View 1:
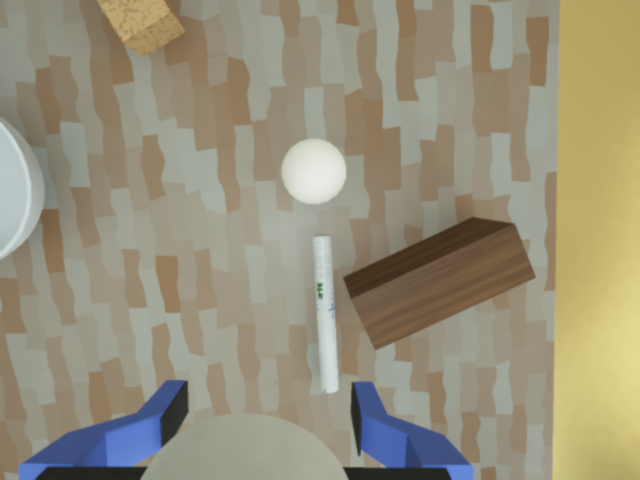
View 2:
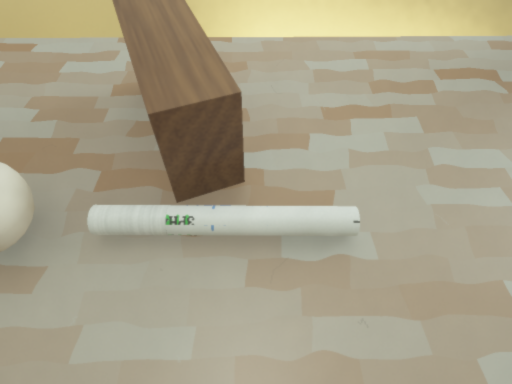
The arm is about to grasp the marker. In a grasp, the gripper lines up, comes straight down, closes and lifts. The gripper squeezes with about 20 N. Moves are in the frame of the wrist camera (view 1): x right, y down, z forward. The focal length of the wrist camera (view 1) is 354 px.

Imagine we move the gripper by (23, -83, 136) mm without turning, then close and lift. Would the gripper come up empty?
No
